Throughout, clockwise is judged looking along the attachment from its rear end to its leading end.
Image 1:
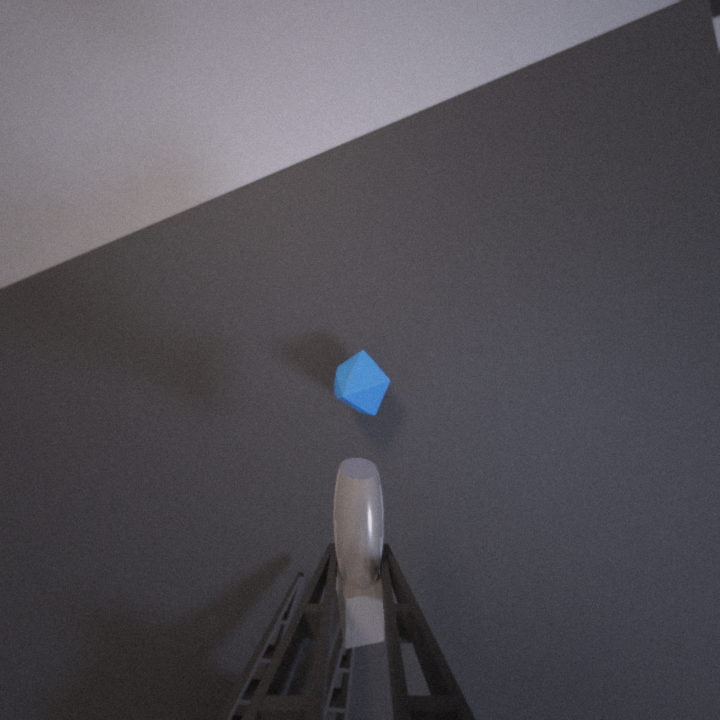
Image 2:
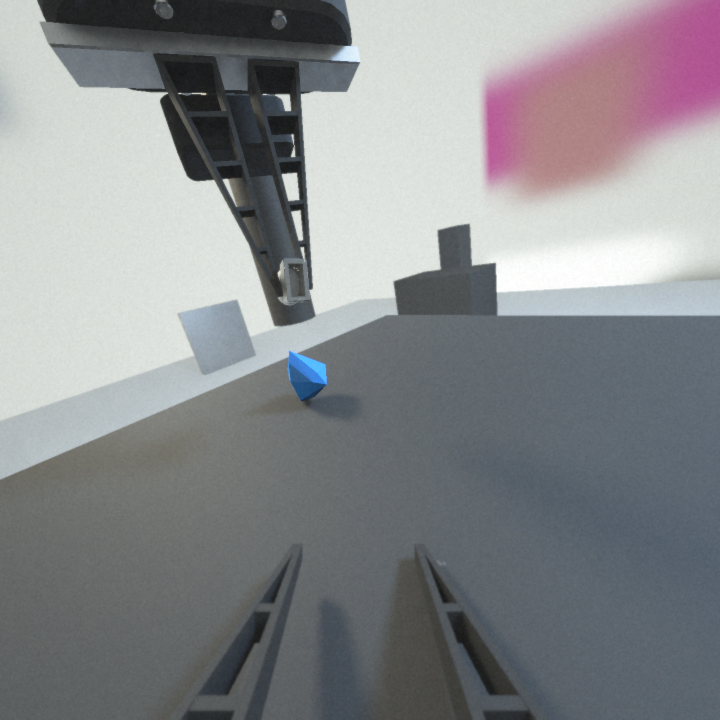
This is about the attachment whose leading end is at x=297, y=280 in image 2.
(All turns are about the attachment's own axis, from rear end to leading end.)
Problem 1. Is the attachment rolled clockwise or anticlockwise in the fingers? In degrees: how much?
anticlockwise, 11°

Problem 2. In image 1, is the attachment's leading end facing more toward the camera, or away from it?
away
